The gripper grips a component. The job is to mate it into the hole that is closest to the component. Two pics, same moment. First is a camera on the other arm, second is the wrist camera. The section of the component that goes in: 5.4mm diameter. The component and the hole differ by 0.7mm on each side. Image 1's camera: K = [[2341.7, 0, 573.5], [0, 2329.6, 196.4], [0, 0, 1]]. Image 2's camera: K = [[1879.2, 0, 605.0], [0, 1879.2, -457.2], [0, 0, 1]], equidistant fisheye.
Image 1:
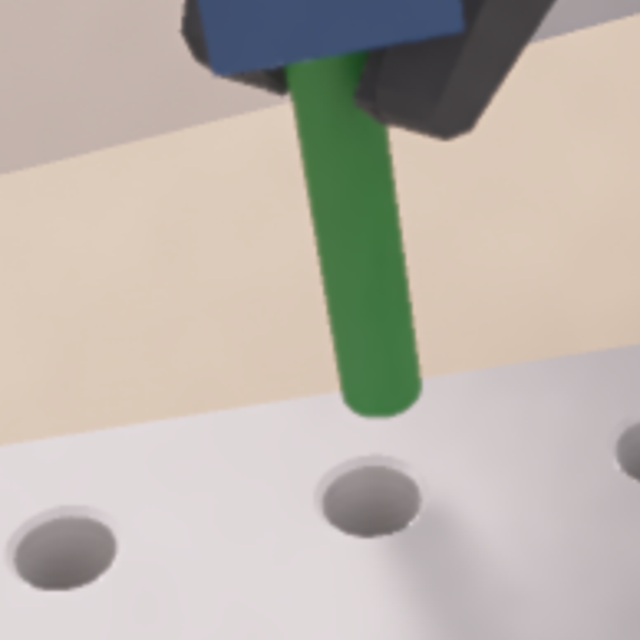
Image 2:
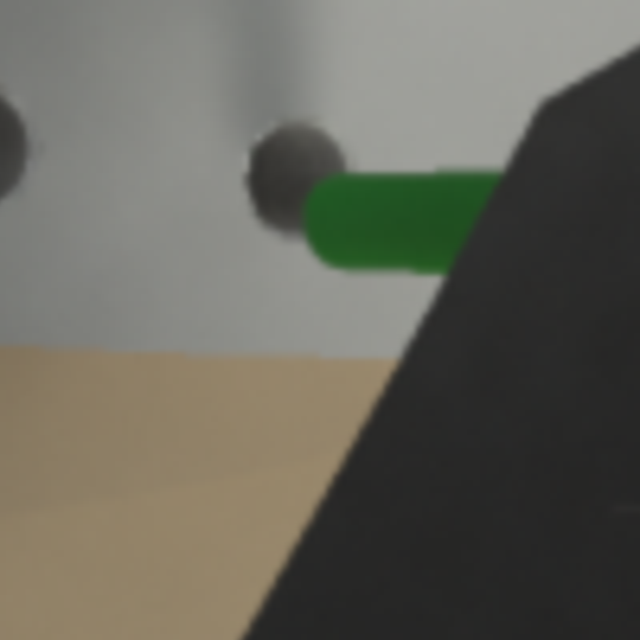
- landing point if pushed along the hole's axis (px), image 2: (277, 211)
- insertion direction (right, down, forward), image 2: [-0.61, 0.22, 0.76]
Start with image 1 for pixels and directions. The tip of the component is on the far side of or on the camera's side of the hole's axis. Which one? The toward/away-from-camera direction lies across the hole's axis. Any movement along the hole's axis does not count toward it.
far side
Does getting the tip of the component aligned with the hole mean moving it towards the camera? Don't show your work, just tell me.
yes
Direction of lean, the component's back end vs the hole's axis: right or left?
left
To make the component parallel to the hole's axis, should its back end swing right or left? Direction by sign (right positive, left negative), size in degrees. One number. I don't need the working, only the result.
3
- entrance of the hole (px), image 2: (302, 179)
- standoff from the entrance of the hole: 7.3 mm
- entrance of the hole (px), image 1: (371, 495)
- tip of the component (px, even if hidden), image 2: (339, 222)
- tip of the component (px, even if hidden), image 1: (382, 393)
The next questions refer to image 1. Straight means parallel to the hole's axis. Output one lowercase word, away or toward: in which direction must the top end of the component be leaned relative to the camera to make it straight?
away
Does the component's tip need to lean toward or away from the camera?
It needs to lean toward the camera.
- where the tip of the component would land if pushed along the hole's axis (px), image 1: (388, 471)
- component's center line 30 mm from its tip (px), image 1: (330, 48)
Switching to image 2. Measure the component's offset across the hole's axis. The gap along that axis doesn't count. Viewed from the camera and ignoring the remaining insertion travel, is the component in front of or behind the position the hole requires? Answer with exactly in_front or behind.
in_front
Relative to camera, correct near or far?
Far
